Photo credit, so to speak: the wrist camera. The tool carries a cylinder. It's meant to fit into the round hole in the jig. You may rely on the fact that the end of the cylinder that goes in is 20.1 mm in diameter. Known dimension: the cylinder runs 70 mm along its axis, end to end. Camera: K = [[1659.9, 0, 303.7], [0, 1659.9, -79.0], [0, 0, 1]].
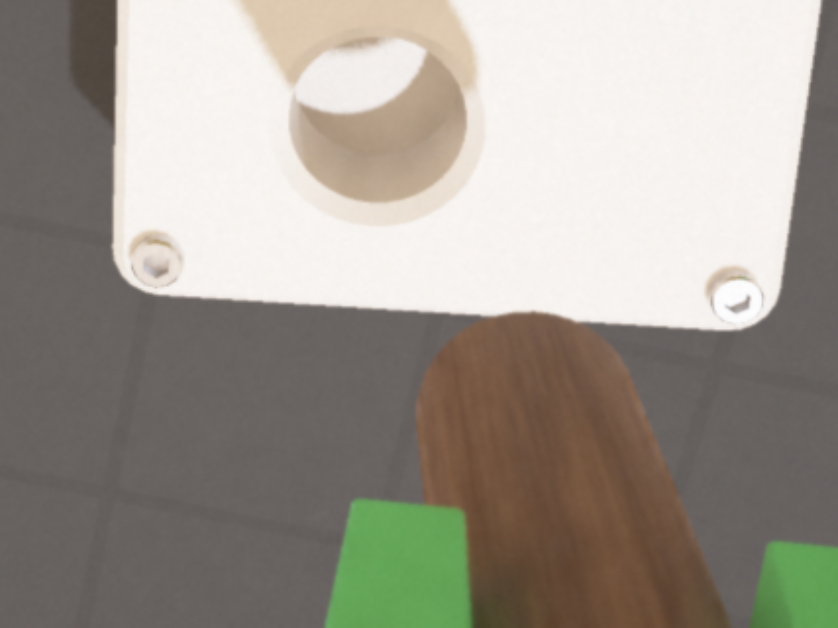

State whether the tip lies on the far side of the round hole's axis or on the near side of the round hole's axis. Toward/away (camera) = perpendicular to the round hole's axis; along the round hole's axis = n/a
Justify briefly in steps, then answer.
Tip at [524, 408], round hole at [377, 128]
Gap along the axis ≈ 40.0 mm
Pushed straight in, it lands at [493, 214]
Its miss has a component of 95.8 px to the far side
Scale that way ≈ 8.09 px/mm
Offset = 95.8 / 8.09 = 11.8 mm
So: Far side

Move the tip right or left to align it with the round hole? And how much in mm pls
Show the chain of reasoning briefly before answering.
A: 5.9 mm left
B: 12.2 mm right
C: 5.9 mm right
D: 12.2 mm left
Tip at [524, 408], round hole at [377, 128]
Gap along the axis ≈ 40.0 mm
Pushed straight in, it lands at [493, 214]
Its miss has a component of 107.1 px right
Scale that way ≈ 8.8 px/mm
Offset = 107.1 / 8.8 = 12.2 mm
So: D

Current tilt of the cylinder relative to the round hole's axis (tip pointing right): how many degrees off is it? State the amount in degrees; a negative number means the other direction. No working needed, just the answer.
-2

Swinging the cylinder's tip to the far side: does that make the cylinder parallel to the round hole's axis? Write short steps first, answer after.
If it were straight, the cylinder would be seen about 33° from end-on
It's seen about 26° from end-on
Its back end leans 33 - 26 = 7° to the near side, so its tip points to the far side
So: No
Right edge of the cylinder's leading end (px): [619, 400]
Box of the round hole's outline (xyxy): [287, 43, 468, 210]
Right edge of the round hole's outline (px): [467, 120]
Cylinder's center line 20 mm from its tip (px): [553, 521]
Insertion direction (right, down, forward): [0.04, -0.27, 0.96]
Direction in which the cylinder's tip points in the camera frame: [0.02, -0.16, 0.99]
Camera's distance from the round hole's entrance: 18.9 cm
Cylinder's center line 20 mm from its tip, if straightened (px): [547, 548]
